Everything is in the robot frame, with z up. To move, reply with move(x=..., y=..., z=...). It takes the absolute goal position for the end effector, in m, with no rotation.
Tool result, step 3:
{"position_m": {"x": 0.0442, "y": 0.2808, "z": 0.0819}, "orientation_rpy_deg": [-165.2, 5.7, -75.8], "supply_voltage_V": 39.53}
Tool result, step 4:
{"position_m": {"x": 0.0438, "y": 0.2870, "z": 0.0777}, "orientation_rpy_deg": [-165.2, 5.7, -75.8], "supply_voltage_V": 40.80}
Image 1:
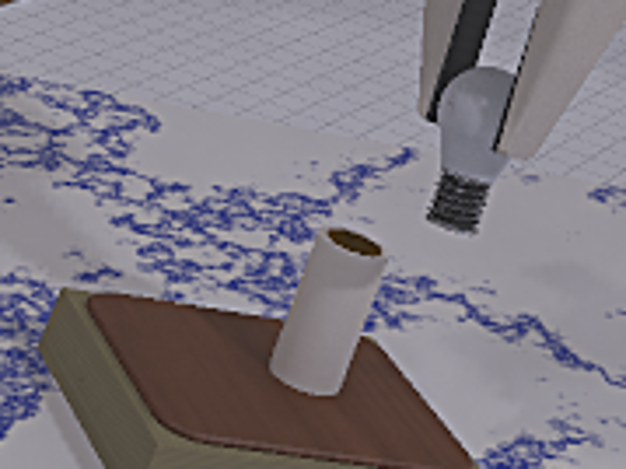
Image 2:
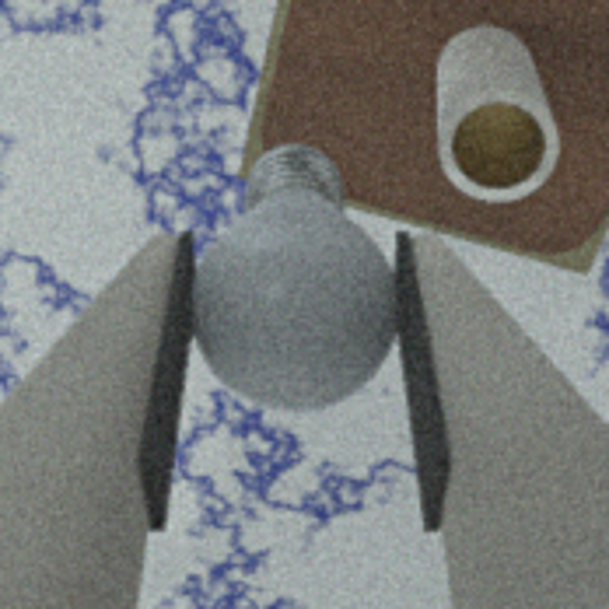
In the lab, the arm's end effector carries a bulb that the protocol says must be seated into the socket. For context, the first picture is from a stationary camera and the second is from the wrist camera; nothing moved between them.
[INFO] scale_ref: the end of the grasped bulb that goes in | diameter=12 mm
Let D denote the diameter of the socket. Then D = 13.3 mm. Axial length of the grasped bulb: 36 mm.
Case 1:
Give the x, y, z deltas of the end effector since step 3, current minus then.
{"x": -0.0004, "y": 0.0062, "z": -0.0042}
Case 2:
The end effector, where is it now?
{"x": 0.0438, "y": 0.2870, "z": 0.0777}
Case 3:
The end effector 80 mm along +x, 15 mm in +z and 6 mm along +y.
move(x=0.1238, y=0.2930, z=0.0927)
